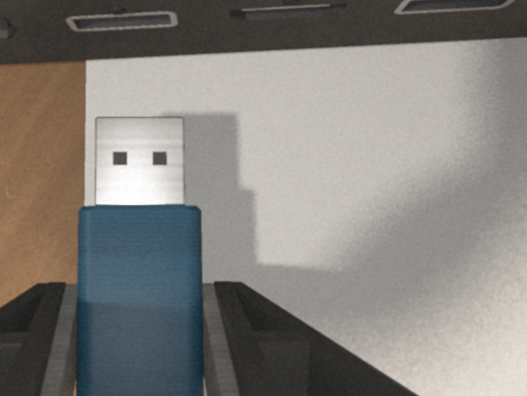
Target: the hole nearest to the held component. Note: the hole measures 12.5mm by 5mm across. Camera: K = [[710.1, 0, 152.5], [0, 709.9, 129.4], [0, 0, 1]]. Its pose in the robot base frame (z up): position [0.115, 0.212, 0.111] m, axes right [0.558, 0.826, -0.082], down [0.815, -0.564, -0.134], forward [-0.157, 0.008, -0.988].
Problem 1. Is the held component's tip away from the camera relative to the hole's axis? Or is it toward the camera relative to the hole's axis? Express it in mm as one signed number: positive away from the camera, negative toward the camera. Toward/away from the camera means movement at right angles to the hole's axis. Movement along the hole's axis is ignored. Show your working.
Tip at (139, 119), hole at (122, 21)
Gap along the axis ≈ 11.8 mm
Pushed straight in, it lands at (137, 35)
Its miss has a component of 14.1 px away from the camera
Scale that way ≈ 2.07 px/mm
Offset = 14.1 / 2.07 = 6.8 mm
Final answer: 6.8
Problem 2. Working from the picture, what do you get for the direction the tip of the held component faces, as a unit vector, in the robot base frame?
[-0.83, 0.56, -0.02]
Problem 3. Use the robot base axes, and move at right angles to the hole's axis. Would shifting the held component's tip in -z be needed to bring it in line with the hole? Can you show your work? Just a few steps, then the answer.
Move right ≈ -1.9 mm, along [0.53, 0.84, -0.11]
Move away from the camera ≈ -6.8 mm, along [-0.06, -0.09, -0.99]
z: -1.9 × -0.11 + -6.8 × -0.99 = 6.9 mm
Final answer: no
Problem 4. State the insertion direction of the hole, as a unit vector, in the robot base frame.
[-0.85, 0.53, 0.00]
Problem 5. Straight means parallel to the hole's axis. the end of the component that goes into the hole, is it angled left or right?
right
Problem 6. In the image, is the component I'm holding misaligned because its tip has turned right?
Yes
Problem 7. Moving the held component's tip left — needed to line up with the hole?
yes
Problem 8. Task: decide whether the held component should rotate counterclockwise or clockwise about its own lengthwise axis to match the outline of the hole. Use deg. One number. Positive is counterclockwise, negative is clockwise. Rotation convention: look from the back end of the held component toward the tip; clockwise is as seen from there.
6
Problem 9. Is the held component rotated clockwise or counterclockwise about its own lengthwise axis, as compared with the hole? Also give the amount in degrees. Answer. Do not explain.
6° clockwise
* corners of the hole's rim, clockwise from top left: (71, 18), (169, 13), (171, 24), (78, 29)
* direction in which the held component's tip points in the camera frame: [0.00, -0.99, 0.15]
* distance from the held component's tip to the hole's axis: 7.1 mm
